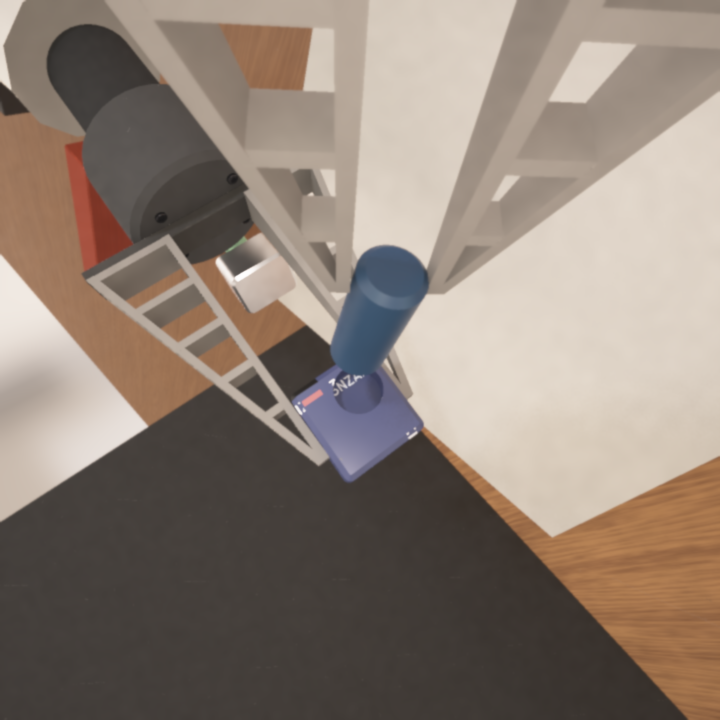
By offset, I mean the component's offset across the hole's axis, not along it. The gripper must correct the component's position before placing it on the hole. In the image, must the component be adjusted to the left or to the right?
To the right

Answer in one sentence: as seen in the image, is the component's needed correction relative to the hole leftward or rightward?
Its needed correction is rightward.

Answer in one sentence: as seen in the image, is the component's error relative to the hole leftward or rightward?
Its error is leftward.

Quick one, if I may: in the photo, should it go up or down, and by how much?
Down, 5.7 mm

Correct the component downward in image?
Yes

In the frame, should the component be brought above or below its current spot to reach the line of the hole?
Below

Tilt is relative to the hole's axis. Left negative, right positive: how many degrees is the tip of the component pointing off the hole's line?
-8.1°

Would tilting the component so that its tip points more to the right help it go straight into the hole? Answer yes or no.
yes

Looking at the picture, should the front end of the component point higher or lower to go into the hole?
higher

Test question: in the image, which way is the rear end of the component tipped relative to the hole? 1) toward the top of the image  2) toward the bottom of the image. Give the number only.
1

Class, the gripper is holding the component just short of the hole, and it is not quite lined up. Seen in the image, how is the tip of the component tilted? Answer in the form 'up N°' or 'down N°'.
down 6.3°
